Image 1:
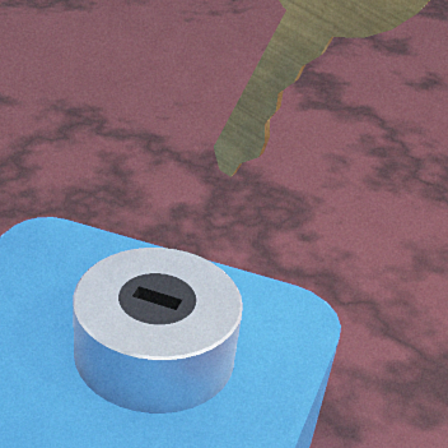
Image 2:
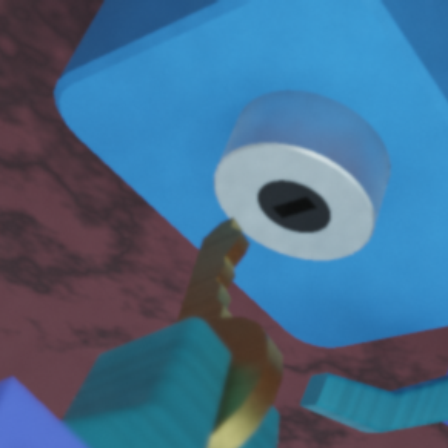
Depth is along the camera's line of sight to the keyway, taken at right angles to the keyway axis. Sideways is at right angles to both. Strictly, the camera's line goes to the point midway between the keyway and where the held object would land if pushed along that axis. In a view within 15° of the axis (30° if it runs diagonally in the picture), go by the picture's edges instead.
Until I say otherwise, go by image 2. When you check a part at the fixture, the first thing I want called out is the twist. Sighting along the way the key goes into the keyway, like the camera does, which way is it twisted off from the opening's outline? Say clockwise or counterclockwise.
clockwise
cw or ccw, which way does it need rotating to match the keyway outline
ccw
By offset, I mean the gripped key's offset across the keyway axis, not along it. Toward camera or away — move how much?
13.6 mm away from the camera.
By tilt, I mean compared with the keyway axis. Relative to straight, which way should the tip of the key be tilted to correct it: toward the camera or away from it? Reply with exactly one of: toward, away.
toward
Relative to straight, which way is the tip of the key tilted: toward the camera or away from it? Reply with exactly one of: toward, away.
away
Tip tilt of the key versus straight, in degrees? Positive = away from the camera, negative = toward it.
+19.7°
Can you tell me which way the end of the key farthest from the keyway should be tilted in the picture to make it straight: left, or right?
Left
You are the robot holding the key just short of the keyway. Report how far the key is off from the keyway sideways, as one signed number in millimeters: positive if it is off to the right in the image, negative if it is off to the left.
-8.6 mm
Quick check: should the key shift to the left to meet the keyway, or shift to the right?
It should shift to the right.
